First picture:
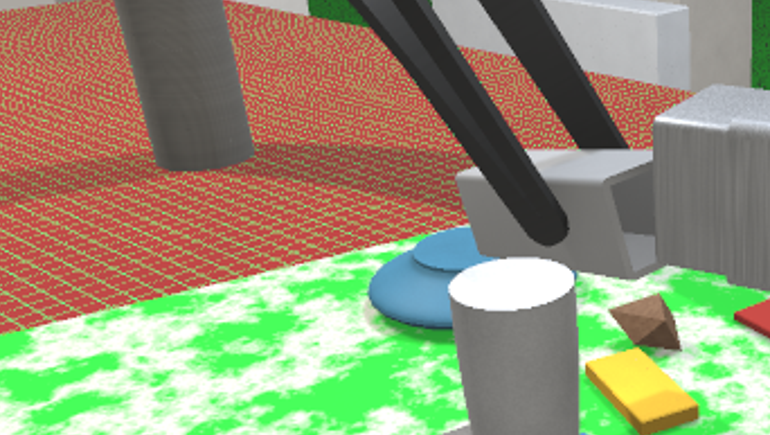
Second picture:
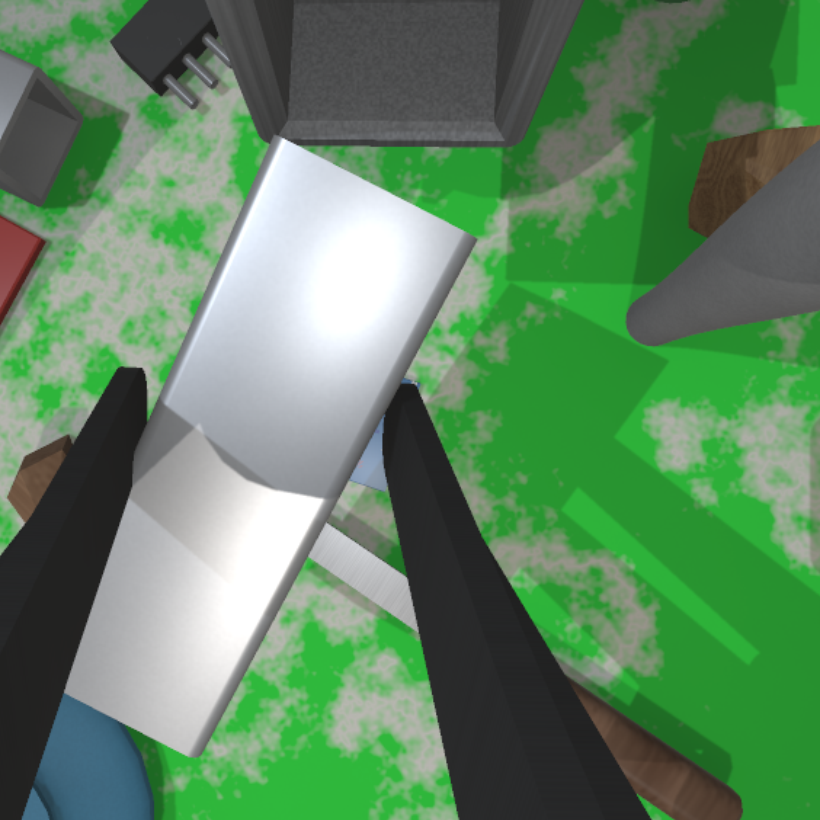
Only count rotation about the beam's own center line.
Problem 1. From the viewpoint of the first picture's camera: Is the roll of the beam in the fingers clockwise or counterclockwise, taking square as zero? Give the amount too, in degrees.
clockwise, 11°
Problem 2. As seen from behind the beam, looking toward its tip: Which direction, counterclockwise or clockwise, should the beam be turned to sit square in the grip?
clockwise
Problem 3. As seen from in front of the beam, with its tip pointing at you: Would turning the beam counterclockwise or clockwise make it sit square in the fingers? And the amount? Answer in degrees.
counterclockwise, 11°
